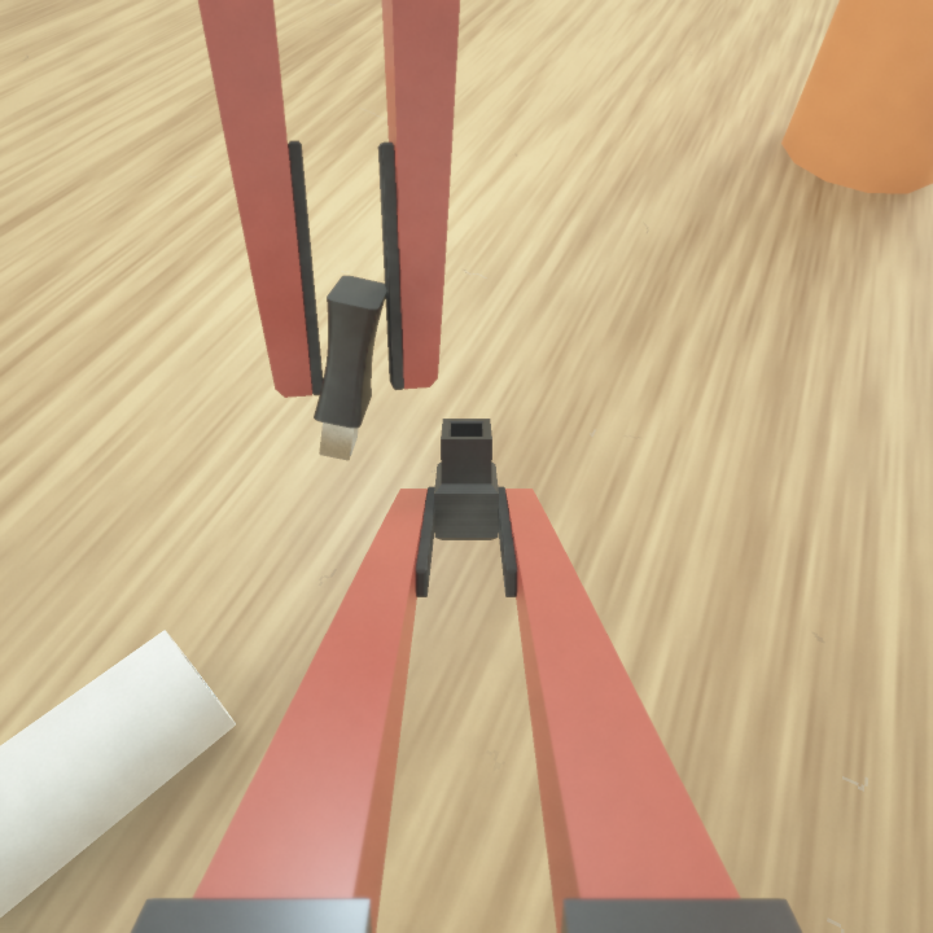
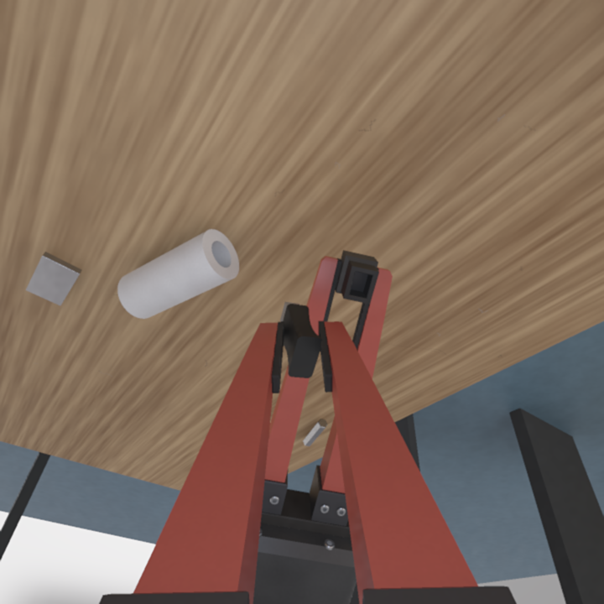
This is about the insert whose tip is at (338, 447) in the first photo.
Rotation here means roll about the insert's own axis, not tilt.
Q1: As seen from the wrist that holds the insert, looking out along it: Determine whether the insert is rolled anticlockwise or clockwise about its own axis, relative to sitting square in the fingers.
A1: Clockwise
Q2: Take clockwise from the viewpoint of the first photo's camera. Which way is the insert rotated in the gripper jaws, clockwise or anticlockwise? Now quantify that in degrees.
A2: Clockwise, 15°
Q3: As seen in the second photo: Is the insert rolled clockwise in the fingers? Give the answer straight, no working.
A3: Yes
